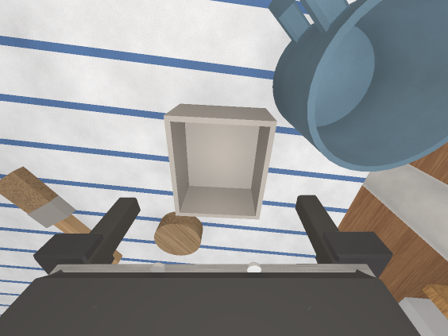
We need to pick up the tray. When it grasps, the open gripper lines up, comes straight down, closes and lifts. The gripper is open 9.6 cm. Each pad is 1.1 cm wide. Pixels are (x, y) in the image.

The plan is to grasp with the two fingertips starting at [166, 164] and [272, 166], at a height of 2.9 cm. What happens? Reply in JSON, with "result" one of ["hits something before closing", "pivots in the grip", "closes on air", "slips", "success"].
{"result": "success"}
